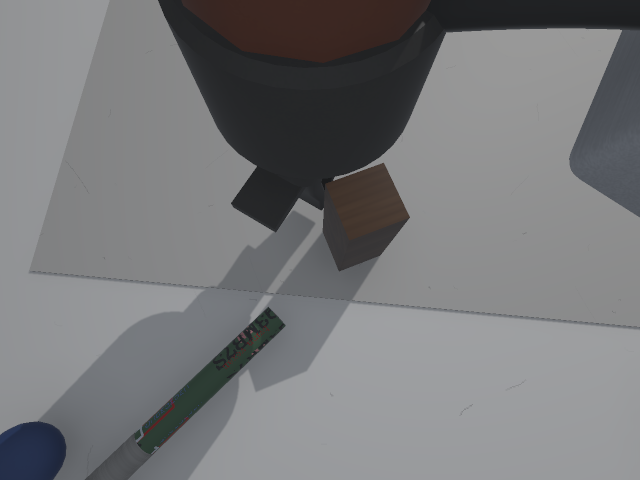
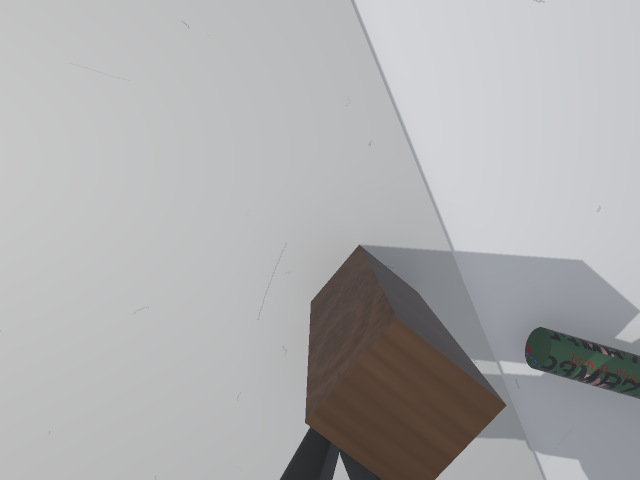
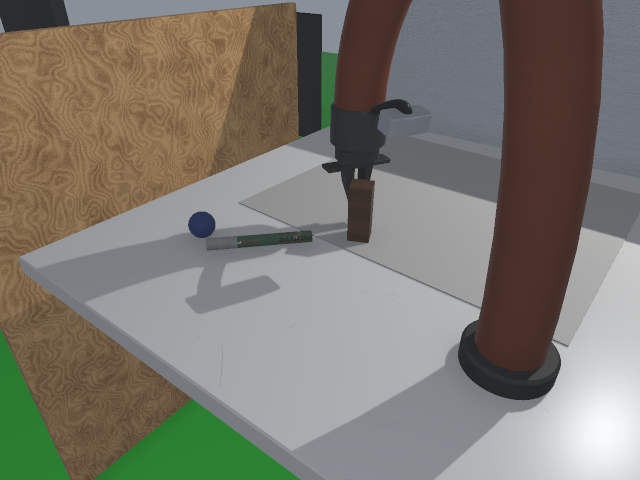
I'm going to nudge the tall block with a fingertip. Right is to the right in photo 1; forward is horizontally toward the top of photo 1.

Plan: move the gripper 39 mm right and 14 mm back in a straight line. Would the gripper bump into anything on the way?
Yes
